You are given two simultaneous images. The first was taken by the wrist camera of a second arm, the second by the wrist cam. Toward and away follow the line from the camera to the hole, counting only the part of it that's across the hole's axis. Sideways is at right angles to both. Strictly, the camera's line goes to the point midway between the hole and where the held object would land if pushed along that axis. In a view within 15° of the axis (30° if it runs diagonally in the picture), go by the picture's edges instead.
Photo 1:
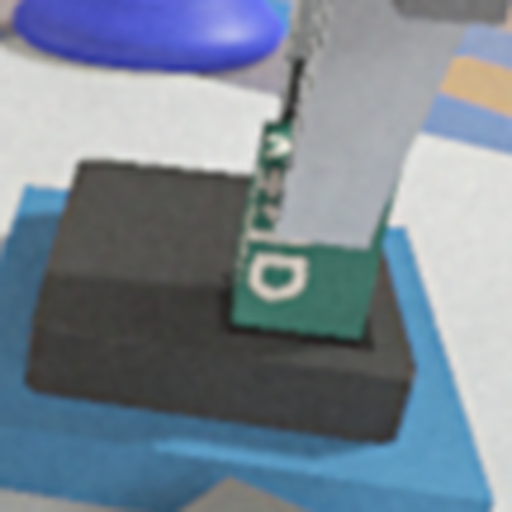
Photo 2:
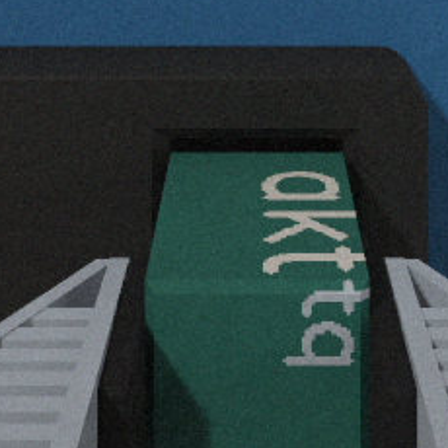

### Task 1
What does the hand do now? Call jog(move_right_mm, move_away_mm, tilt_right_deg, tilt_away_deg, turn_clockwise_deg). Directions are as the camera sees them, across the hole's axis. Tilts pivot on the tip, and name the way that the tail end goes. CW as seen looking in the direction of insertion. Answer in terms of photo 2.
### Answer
jog(-0.1, -0.1, 0, 0, 0)

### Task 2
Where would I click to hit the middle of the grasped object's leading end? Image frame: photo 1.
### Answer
(292,308)

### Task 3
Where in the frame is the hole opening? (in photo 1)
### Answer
(292,310)

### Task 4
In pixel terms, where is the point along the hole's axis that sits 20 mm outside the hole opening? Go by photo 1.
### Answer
(319,193)

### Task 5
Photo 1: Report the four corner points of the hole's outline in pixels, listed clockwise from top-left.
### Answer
(229,278), (351,293), (362,345), (230,327)

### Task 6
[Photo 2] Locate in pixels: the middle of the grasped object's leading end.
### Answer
(256,234)

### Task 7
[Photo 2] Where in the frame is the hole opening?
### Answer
(256,232)

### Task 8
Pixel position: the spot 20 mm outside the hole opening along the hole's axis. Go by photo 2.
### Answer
(256,335)

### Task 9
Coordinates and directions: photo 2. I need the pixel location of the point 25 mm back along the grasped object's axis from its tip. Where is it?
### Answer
(257,372)

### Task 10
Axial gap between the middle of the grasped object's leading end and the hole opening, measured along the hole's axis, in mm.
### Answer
0.2 mm

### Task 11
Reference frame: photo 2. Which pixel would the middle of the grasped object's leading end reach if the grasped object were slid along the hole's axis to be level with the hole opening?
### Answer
(256,233)

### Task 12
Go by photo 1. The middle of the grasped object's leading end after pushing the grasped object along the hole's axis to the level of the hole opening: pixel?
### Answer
(292,310)
